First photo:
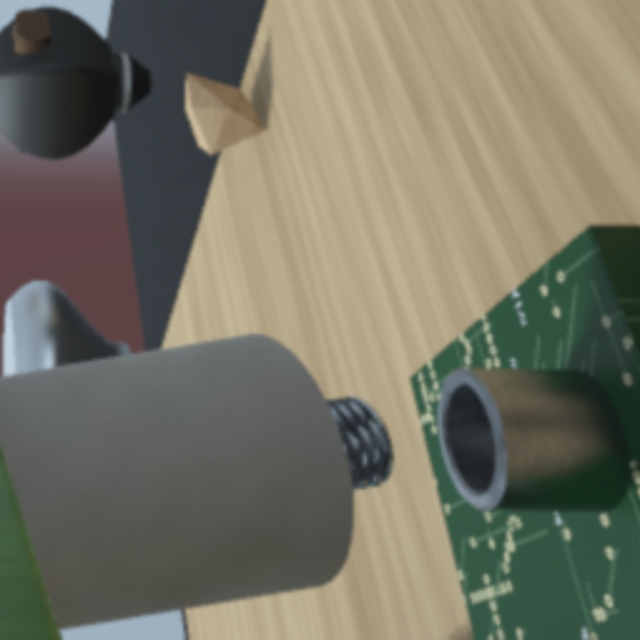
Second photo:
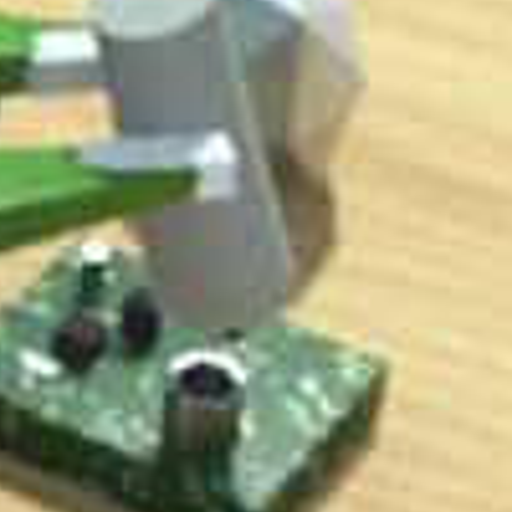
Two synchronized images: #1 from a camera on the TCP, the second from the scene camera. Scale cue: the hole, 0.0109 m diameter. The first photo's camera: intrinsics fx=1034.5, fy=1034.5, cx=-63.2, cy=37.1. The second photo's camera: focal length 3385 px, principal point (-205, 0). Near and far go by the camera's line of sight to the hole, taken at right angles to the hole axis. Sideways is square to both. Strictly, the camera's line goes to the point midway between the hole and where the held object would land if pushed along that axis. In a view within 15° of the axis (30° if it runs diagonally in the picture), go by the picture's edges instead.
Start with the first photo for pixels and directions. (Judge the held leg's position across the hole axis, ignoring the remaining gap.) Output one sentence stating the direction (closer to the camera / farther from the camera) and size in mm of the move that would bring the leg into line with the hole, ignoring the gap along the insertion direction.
Move it 6.5 mm closer to the camera.
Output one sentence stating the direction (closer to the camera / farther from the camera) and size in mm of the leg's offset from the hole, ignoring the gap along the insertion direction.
The leg is 6.5 mm farther from the camera.
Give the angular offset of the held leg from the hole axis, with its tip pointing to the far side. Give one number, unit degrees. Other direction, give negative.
14
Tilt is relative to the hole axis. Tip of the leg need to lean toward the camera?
Yes
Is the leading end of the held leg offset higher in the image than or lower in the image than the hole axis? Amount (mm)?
0.4 mm lower
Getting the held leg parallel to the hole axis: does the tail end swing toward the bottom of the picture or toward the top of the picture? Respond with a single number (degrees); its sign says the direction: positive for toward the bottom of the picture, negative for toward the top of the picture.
-8
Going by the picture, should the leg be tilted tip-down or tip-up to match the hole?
tip-down
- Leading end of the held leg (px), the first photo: (365, 440)
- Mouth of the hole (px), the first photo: (467, 437)
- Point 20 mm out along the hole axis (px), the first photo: (281, 435)
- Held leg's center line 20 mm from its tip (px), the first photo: (209, 466)
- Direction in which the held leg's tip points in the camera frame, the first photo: [0.96, -0.04, 0.27]
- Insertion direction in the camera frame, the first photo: [1.00, 0.01, -0.01]
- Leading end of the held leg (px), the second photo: (233, 327)
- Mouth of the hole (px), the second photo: (206, 379)
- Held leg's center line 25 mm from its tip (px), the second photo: (208, 225)
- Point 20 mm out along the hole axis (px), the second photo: (217, 292)
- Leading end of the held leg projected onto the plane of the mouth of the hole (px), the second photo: (229, 364)
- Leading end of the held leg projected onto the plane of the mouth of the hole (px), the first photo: (441, 441)
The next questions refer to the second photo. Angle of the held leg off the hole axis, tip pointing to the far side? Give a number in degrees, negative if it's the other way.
6
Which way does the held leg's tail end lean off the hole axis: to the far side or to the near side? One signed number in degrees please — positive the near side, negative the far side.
6
